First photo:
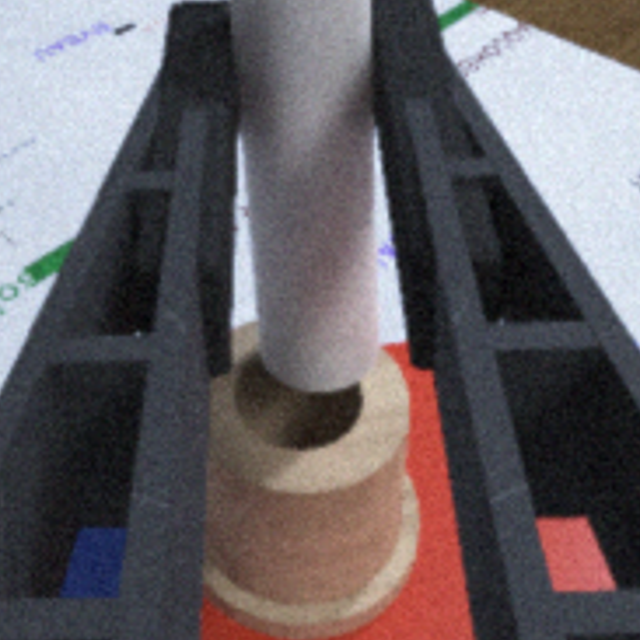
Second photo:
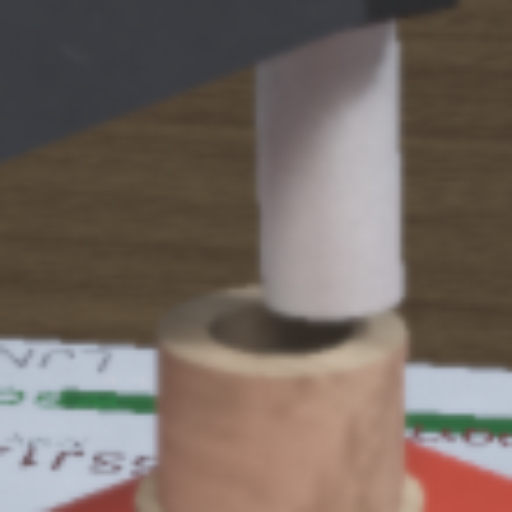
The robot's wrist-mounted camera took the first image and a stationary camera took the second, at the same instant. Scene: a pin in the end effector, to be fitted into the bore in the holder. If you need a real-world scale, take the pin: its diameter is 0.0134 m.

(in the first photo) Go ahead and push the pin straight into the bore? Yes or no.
No. Tilt the pin's top 3.6° right, pivoting on its bottom. Move the pin 2.2 mm left and 4.4 mm toward the camera. Then slide it straight in.
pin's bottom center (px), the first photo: (318, 343)
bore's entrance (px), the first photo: (298, 395)
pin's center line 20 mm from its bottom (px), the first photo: (310, 200)
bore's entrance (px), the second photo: (280, 330)
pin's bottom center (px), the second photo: (332, 296)
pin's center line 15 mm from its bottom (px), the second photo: (328, 146)
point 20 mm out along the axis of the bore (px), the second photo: (282, 133)
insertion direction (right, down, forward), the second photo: [0.02, 0.92, 0.39]
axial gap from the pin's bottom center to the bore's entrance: 3.2 mm
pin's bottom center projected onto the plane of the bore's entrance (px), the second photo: (331, 328)
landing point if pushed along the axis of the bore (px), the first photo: (318, 364)
